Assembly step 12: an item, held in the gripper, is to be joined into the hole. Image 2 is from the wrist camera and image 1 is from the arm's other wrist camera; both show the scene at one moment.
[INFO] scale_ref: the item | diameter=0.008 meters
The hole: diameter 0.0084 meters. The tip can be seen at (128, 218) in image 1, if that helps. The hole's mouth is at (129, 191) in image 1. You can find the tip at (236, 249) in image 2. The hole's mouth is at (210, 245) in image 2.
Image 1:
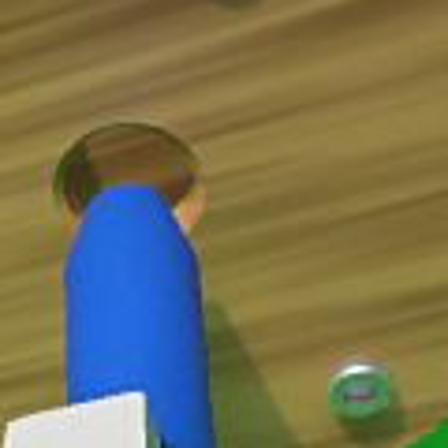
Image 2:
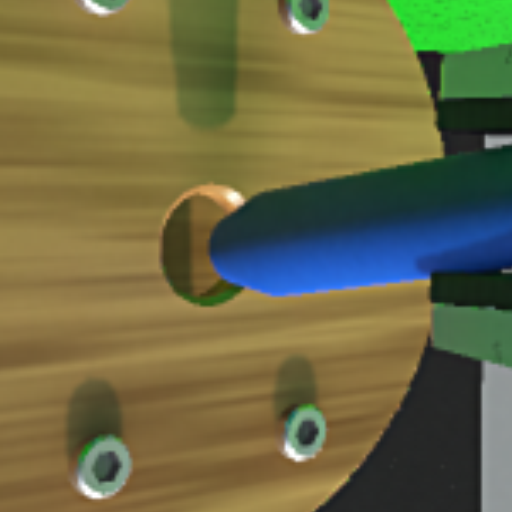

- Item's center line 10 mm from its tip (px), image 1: (135, 334)
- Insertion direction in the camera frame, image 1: [0.00, -0.69, 0.72]
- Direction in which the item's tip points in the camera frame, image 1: [-0.05, -0.79, 0.62]
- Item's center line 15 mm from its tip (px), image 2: (370, 228)
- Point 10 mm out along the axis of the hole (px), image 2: (294, 251)
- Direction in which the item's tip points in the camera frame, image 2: [-0.77, 0.11, 0.63]
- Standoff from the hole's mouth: 3 mm
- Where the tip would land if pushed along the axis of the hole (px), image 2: (210, 247)
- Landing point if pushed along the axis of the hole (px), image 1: (128, 189)
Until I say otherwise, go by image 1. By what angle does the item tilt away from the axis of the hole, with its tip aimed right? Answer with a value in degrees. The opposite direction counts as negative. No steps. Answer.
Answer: -3
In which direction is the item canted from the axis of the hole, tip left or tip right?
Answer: Left
